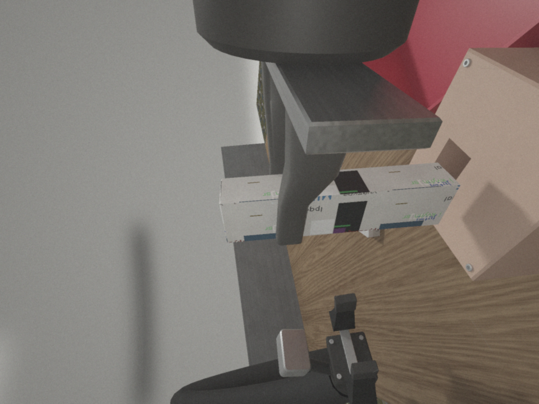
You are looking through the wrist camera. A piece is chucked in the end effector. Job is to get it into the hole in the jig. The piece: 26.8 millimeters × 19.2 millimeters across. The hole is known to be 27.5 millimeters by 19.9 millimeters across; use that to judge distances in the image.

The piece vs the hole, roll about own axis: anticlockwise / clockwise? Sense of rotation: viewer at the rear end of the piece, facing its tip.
anticlockwise
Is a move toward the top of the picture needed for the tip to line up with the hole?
yes
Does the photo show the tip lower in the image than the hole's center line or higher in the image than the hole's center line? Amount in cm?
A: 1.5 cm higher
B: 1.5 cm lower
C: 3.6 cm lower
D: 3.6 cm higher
B
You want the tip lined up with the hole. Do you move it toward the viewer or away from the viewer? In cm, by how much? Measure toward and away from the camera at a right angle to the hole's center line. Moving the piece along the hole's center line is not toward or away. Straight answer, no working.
1.6 cm away
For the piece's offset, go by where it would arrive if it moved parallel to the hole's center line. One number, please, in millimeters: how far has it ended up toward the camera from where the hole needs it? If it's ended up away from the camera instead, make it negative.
+16 mm
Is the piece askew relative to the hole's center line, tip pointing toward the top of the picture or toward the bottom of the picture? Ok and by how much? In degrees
1° up
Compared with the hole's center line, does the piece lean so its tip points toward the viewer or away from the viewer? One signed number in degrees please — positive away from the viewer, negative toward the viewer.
-3
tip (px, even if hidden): [439, 193]
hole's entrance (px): [447, 167]
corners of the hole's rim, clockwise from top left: [449, 137], [471, 158], [445, 195], [427, 174]
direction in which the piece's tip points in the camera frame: [1.00, -0.08, 0.05]
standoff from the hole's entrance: 1.8 cm
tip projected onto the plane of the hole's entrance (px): [470, 191]
